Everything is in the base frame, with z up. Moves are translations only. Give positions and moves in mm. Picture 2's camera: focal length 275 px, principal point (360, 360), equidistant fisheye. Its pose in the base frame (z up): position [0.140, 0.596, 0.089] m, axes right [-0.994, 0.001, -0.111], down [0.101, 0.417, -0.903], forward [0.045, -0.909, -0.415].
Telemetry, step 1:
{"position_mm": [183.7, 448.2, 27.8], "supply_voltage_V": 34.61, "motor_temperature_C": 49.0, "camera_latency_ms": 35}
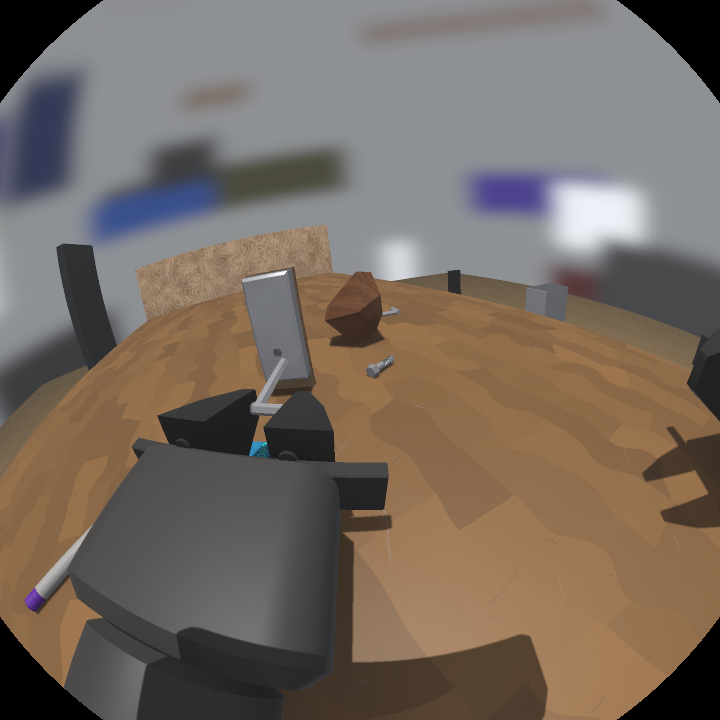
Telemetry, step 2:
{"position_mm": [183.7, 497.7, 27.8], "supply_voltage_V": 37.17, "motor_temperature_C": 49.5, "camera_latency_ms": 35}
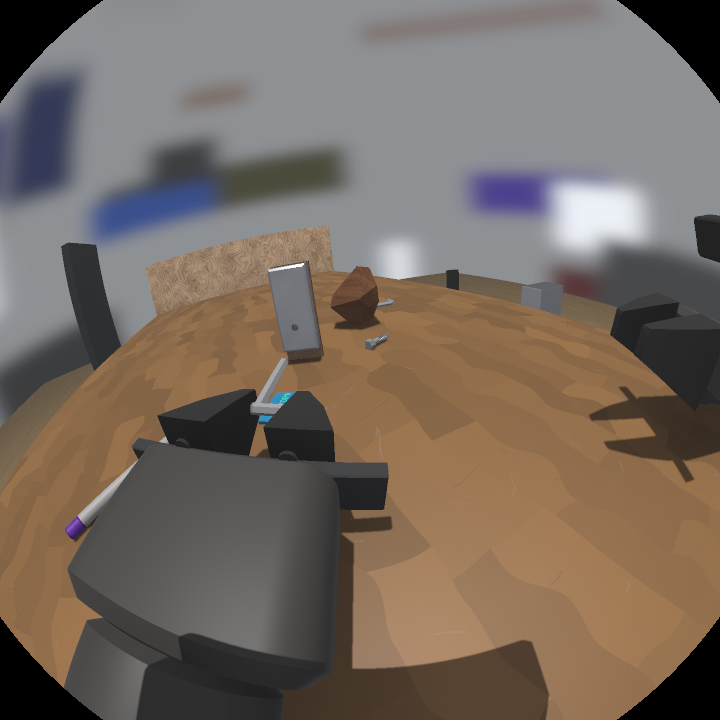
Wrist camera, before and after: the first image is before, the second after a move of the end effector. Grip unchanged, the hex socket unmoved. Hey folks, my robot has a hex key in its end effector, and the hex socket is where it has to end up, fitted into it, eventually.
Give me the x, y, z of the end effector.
[183.7, 497.7, 27.8]
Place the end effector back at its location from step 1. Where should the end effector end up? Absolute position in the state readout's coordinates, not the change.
[183.7, 448.2, 27.8]
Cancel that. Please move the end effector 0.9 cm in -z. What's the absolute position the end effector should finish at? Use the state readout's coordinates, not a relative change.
[183.7, 497.7, 18.8]
